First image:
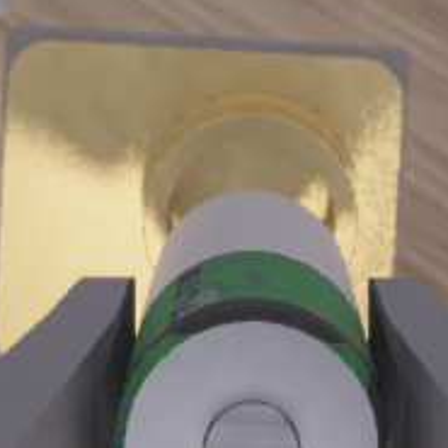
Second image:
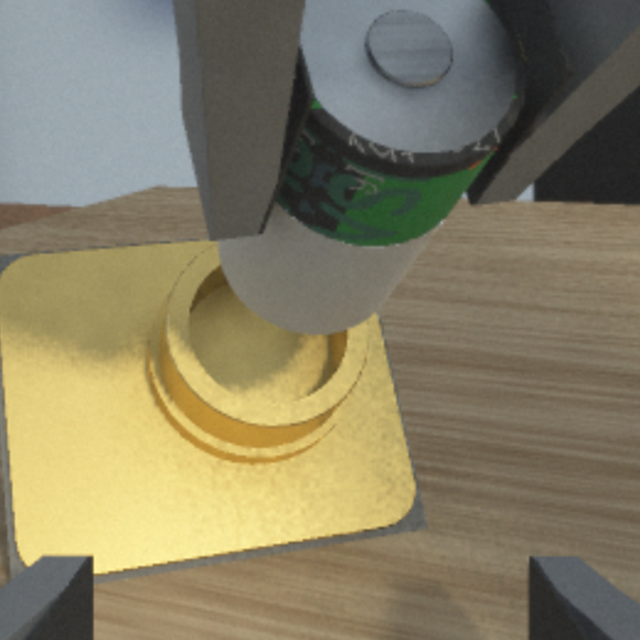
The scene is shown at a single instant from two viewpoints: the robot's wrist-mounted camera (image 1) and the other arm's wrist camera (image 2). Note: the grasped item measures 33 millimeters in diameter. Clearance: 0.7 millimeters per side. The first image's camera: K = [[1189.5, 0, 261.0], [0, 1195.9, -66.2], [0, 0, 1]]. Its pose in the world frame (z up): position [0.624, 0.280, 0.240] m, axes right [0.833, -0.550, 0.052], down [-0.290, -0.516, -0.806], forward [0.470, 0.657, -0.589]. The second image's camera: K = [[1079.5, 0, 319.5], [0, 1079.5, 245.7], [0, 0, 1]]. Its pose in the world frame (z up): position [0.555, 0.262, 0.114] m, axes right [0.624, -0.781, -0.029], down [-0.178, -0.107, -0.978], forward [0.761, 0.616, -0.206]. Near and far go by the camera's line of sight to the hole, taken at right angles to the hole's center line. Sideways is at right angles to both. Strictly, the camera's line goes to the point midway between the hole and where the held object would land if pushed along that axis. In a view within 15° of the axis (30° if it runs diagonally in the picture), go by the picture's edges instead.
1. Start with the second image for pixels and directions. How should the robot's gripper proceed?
It's lined up and straight, so guide it straight in.
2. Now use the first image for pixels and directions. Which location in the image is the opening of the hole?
(250, 222)
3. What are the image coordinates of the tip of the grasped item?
(250, 287)
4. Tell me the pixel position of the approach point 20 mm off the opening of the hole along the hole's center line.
(250, 249)
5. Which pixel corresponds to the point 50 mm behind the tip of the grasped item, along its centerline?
(251, 409)
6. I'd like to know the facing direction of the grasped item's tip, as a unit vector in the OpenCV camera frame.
[-0.01, -0.01, 1.00]
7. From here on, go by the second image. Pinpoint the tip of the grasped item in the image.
(309, 248)
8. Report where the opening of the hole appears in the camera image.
(269, 325)
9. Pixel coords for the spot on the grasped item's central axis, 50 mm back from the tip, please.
(384, 97)
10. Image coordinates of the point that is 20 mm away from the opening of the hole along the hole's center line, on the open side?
(286, 290)
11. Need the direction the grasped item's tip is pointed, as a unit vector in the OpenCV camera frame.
[-0.21, 0.41, 0.88]
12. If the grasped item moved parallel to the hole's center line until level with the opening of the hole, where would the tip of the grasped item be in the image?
(270, 328)
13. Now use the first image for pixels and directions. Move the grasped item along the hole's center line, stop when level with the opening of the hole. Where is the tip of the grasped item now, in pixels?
(250, 226)
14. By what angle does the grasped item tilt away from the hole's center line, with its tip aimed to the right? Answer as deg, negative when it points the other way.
0
